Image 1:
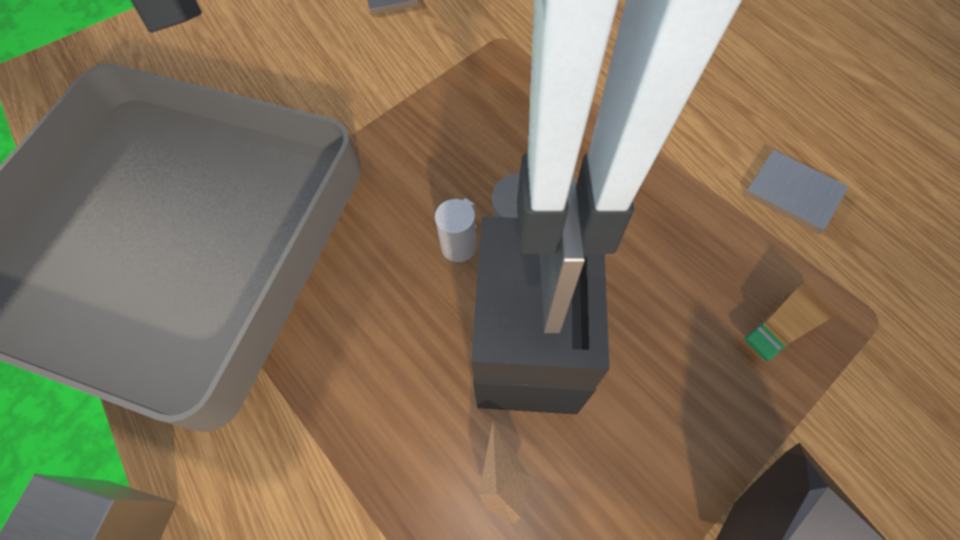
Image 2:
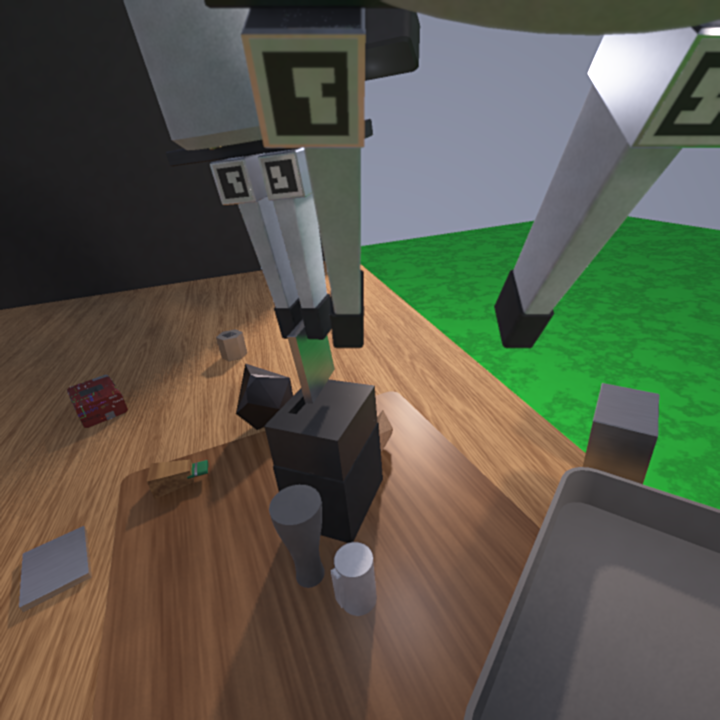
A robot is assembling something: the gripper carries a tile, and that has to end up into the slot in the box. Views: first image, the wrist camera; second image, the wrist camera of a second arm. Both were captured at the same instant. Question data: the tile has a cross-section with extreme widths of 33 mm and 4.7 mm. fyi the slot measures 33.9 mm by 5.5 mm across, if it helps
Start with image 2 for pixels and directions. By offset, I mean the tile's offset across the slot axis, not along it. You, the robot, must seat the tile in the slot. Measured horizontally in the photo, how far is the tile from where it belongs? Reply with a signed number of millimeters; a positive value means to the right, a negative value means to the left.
+9.4 mm
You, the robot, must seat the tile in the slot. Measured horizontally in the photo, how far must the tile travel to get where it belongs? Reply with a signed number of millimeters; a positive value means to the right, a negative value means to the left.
-9.4 mm
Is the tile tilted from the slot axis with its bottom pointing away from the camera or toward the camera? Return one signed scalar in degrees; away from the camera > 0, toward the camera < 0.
4
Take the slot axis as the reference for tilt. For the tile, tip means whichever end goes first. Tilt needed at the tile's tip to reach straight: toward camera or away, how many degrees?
Toward, 4°
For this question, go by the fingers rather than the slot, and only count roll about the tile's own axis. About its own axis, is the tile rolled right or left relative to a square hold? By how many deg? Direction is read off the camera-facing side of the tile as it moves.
Left, 1°
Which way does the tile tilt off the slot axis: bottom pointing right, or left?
Right
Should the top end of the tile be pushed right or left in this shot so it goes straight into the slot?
Right.
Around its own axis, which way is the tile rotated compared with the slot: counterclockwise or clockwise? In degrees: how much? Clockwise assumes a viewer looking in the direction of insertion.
Counterclockwise, 3°
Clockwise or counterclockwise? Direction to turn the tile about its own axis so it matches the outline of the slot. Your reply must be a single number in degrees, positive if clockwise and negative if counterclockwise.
3
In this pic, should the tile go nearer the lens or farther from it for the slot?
Farther
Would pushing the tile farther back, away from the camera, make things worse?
No
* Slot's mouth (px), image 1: (580, 300)
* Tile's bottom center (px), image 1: (548, 285)
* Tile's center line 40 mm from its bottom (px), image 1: (567, 208)
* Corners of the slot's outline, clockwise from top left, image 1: (571, 255), (587, 256), (589, 350), (572, 349)
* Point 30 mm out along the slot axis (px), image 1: (595, 261)
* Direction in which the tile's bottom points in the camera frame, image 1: [0.00, 0.52, 0.86]
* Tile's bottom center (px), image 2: (320, 385)
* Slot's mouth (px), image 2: (306, 397)
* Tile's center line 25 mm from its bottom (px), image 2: (311, 348)
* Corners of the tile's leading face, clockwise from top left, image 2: (327, 369), (334, 369), (313, 403), (305, 403)
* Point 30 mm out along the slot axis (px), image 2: (298, 352)
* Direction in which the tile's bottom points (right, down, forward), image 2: [0.15, 0.84, 0.53]
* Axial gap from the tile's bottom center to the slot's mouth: 10.4 mm
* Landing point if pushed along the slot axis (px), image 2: (323, 400)
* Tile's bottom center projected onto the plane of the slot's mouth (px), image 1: (545, 298)
